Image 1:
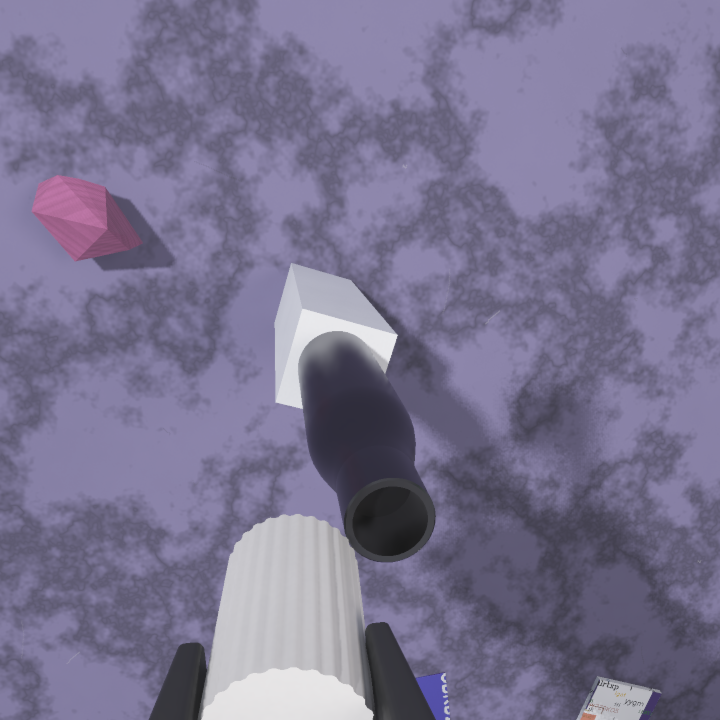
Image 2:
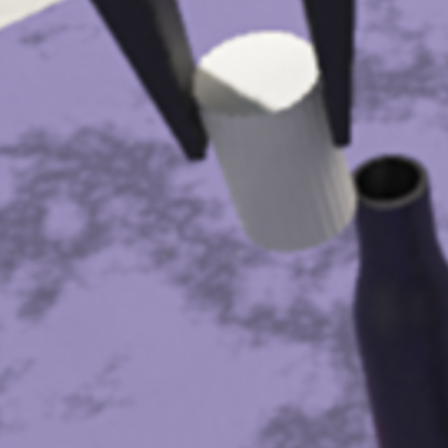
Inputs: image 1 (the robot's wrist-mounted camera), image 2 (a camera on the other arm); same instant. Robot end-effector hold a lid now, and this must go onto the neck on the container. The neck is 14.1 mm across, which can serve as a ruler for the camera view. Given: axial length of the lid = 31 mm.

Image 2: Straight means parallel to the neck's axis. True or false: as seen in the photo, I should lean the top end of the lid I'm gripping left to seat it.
False
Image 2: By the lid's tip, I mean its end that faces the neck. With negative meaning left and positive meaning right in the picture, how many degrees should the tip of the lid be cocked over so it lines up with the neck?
-3°
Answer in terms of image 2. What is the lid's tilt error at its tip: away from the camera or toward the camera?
The tip is off by 2° away from the camera.
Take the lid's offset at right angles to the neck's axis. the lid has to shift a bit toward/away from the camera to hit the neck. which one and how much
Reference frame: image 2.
away, 4.4 mm
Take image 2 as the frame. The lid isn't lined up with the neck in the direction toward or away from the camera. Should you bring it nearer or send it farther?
Farther
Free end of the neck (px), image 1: (390, 521)
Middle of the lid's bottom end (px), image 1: (293, 571)
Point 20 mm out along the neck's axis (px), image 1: (418, 600)
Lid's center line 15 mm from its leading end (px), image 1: (290, 641)
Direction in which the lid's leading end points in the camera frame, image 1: [-0.07, -0.29, 0.95]
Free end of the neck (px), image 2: (388, 179)
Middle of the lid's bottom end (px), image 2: (298, 209)
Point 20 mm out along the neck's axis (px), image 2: (373, 89)
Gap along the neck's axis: 0.8 mm
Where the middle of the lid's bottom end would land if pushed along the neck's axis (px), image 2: (299, 213)
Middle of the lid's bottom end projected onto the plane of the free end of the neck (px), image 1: (292, 568)
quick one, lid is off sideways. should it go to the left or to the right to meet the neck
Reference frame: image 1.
to the right
